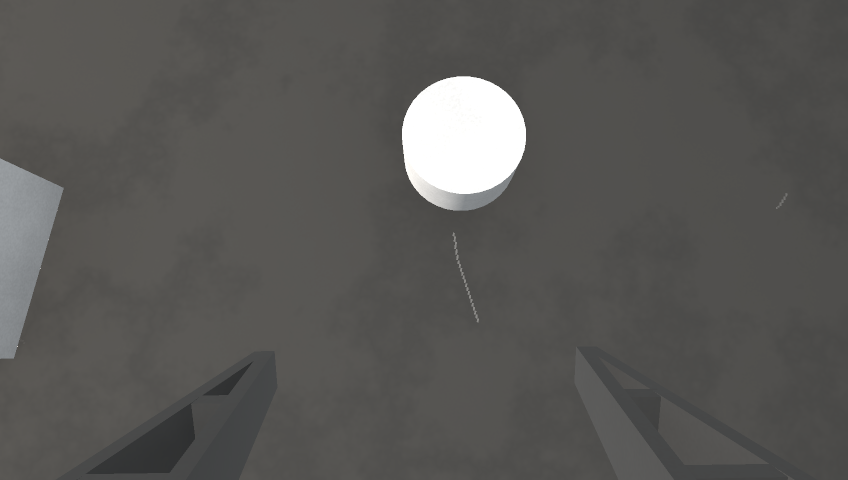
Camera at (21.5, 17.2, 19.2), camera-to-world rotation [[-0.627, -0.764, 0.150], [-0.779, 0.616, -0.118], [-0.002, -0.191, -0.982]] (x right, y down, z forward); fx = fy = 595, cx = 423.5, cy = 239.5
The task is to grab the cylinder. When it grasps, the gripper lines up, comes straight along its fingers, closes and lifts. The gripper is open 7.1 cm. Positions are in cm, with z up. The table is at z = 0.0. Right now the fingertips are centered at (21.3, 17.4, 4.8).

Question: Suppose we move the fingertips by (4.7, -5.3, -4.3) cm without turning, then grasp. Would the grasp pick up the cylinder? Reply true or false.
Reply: true

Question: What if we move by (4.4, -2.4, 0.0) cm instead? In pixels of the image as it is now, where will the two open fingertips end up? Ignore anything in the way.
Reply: (251, 169) and (531, 165)

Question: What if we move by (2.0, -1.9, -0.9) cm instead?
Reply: (299, 261) and (571, 256)

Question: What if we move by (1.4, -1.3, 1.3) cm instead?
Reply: (273, 282) and (594, 277)

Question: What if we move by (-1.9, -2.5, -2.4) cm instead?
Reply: (409, 363) and (665, 359)
